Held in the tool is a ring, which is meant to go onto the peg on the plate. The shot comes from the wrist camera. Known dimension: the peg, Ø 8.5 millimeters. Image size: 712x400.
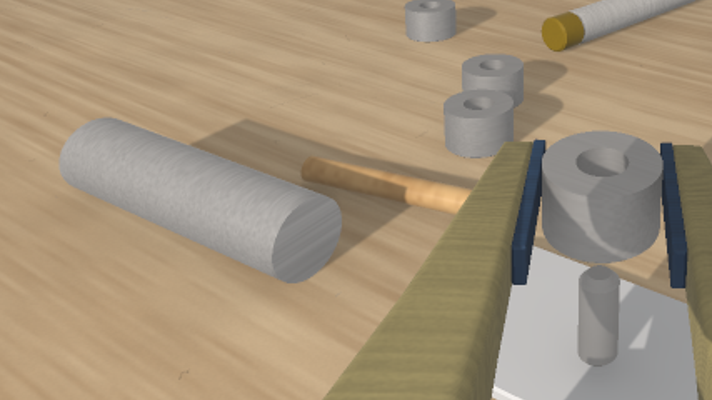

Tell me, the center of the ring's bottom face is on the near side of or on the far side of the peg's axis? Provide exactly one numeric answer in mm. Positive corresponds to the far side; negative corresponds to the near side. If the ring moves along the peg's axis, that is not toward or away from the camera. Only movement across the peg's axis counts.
-4
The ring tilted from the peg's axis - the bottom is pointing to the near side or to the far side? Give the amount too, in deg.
3.3° to the far side
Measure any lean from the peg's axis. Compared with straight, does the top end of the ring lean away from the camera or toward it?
toward
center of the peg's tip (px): [599, 272]
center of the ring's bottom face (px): [601, 224]
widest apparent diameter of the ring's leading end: 117 px
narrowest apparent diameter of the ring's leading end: 73 px
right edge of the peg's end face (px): [611, 272]
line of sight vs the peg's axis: 53.4°
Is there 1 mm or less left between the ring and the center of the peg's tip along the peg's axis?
no
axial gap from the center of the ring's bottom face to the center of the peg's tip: 14 mm
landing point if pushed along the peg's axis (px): [599, 284]
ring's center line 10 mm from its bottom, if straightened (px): [602, 179]
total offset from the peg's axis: 4 mm
